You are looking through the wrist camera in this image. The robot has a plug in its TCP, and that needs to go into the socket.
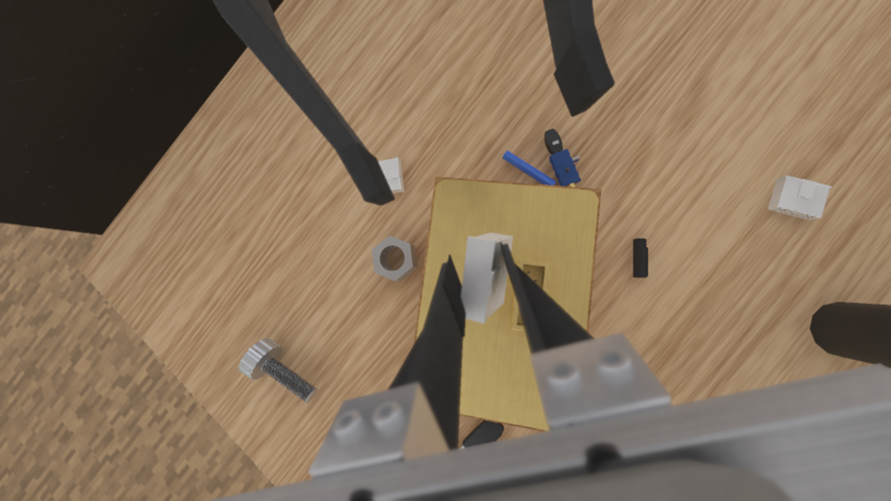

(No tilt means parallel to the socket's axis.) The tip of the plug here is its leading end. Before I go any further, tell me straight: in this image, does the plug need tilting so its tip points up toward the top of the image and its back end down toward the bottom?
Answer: No

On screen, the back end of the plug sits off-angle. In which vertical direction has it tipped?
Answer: Down

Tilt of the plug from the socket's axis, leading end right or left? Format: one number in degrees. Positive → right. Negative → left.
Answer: +17

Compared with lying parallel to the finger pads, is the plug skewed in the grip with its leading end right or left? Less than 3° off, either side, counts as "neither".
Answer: Right

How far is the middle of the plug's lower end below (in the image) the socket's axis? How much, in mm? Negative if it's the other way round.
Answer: -14

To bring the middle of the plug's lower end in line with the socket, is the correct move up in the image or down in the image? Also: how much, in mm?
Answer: Down, 14 mm
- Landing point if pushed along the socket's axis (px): (497, 270)
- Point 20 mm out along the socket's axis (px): (534, 297)

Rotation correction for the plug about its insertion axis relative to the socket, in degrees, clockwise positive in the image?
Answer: -4

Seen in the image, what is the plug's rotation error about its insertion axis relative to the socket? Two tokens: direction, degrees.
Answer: clockwise 4

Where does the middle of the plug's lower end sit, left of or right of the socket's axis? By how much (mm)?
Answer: Left, 18 mm

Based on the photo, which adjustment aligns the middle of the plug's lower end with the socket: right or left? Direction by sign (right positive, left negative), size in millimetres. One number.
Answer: +18
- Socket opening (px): (531, 295)
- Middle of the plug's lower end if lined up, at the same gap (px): (536, 297)

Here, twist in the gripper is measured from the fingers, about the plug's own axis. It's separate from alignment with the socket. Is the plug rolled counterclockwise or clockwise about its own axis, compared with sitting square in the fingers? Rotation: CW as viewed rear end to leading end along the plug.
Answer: Clockwise
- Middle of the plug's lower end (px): (497, 268)
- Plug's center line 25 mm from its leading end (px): (478, 279)
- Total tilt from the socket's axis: 22°
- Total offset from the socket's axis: 22 mm
